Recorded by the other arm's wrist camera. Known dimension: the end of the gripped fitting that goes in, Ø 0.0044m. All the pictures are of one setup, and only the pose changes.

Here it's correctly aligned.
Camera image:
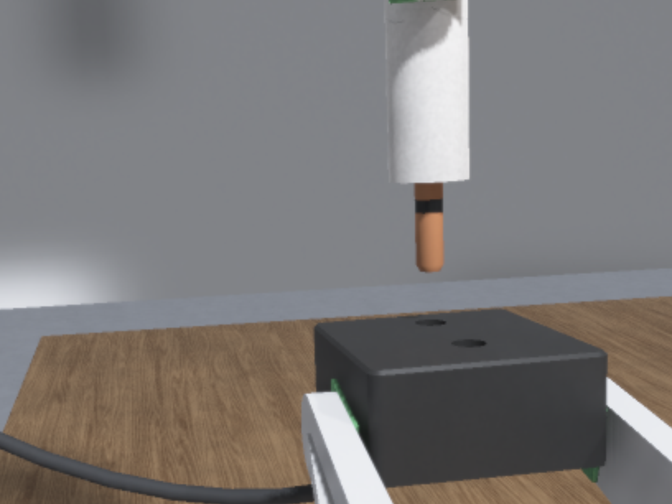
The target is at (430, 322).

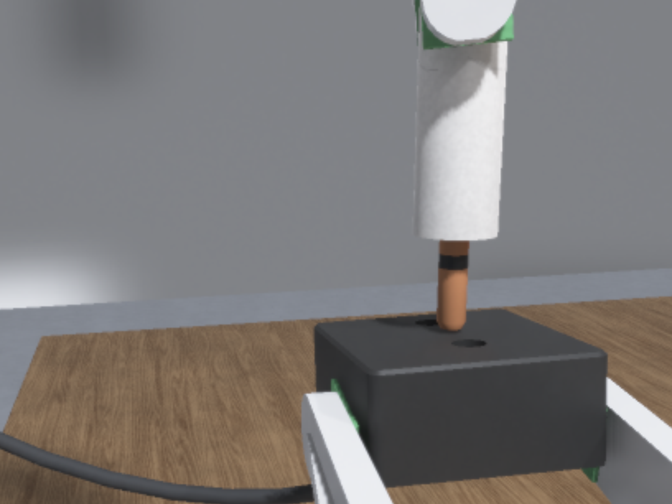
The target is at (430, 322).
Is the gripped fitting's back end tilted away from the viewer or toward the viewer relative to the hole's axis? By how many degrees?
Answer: Toward, 2°
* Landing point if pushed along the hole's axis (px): (450, 332)

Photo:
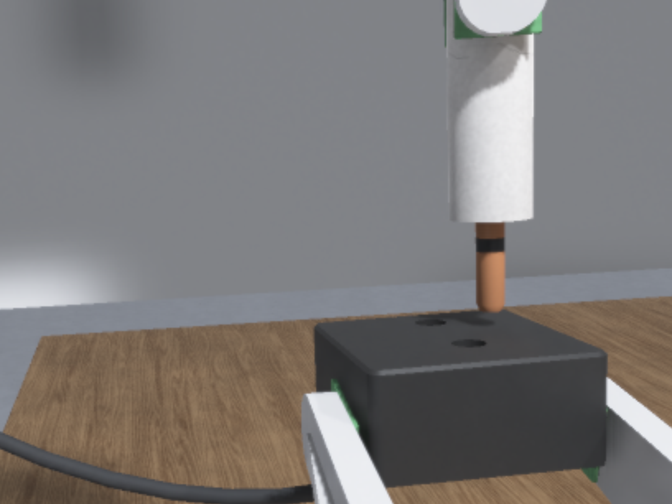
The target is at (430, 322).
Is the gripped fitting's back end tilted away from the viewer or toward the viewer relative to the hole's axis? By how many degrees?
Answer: 0°
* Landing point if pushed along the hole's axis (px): (490, 325)

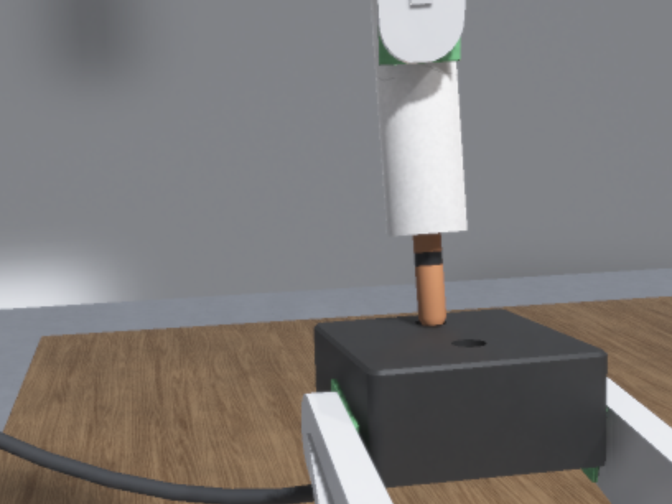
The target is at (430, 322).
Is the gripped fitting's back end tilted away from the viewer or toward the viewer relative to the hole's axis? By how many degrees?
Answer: Away, 6°
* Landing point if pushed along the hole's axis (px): (432, 326)

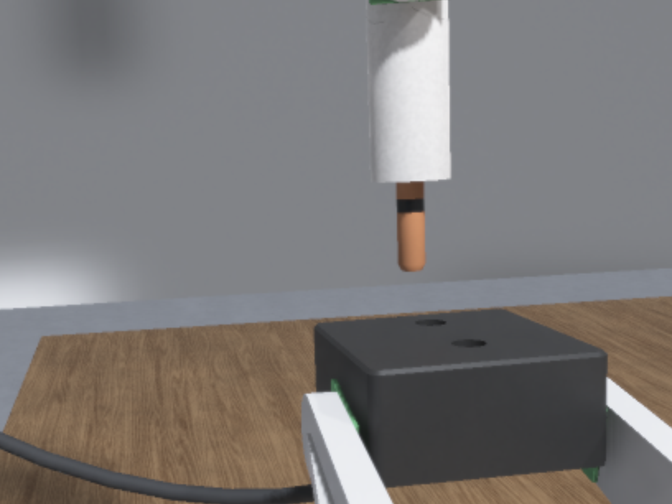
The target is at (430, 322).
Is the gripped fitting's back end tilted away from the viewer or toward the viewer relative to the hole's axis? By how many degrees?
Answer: Away, 1°
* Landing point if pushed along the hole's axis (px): (412, 322)

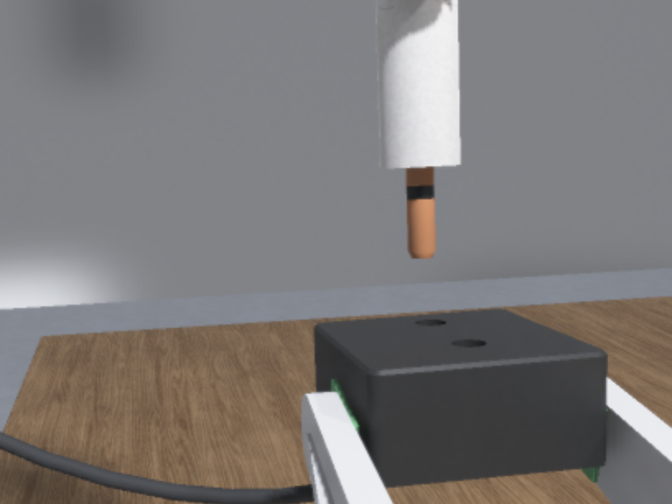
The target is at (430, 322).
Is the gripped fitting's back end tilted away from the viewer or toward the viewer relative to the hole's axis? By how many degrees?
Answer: Away, 2°
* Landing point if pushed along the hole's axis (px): (423, 322)

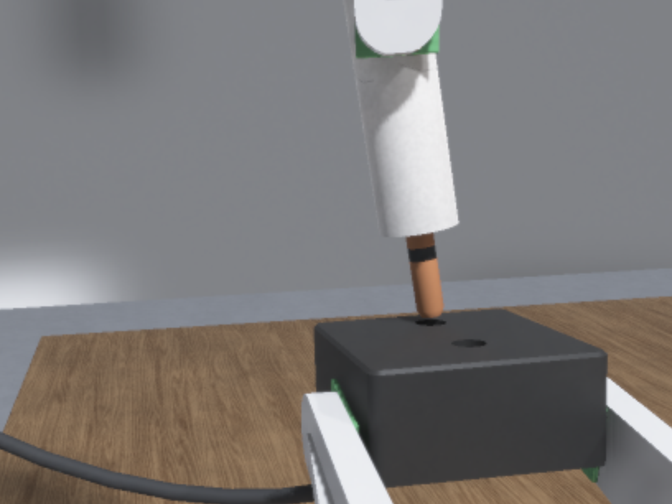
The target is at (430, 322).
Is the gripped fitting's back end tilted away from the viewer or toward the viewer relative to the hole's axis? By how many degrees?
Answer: Toward, 3°
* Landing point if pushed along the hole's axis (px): (431, 322)

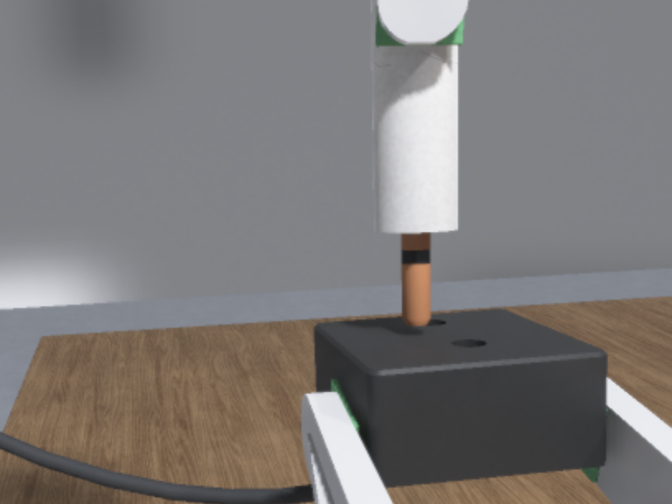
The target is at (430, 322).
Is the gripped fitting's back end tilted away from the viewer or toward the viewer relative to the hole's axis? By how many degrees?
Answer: Away, 2°
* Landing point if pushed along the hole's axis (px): (416, 334)
